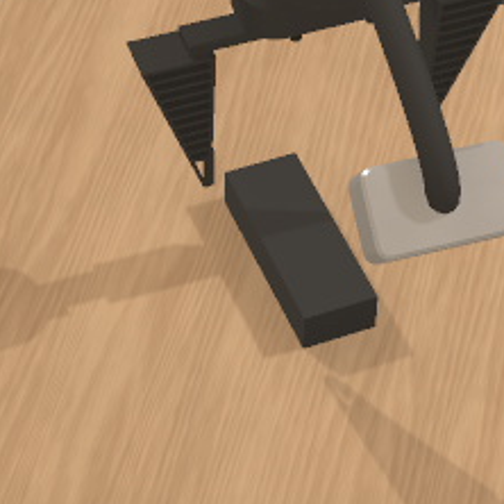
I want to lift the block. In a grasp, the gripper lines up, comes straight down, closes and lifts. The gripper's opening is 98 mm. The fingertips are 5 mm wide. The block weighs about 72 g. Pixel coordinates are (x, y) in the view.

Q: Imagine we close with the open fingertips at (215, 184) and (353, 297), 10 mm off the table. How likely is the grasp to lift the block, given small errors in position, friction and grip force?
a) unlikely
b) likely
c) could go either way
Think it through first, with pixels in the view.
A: Way in: a finger hits the block at (359, 282).
Answer: a
